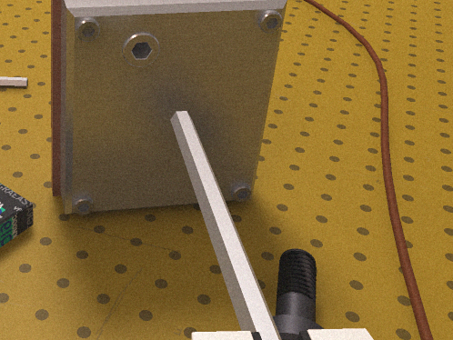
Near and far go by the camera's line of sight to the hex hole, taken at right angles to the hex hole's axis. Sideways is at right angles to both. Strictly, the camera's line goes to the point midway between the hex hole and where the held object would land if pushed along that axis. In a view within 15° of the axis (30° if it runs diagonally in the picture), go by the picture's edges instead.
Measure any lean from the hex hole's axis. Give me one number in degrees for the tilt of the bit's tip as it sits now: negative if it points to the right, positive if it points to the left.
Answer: -4°
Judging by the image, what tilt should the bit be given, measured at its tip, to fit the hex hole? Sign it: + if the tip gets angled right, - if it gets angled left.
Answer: -4°
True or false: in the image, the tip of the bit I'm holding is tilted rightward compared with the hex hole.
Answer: True
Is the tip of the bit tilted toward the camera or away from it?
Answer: away
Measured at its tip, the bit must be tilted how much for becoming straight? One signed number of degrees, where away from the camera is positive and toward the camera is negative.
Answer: -9°
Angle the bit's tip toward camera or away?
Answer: toward
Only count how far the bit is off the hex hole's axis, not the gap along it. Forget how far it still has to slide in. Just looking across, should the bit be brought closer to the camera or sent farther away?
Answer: closer
